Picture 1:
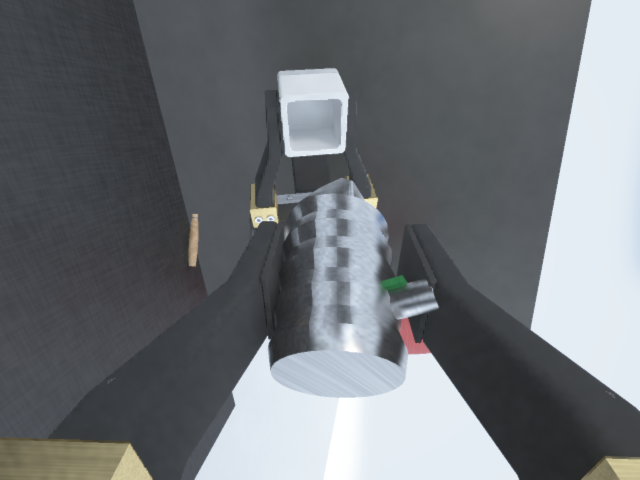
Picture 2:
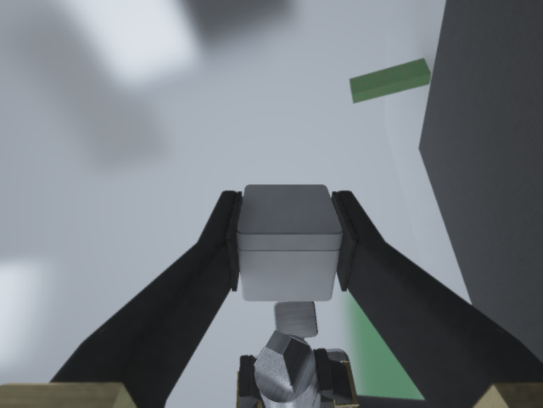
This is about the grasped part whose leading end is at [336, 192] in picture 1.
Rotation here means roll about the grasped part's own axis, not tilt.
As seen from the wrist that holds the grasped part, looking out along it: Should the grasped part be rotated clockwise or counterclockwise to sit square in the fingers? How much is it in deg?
30.5 deg clockwise
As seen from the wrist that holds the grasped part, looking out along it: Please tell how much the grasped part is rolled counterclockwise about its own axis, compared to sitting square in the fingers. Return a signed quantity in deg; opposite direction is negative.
+30.5
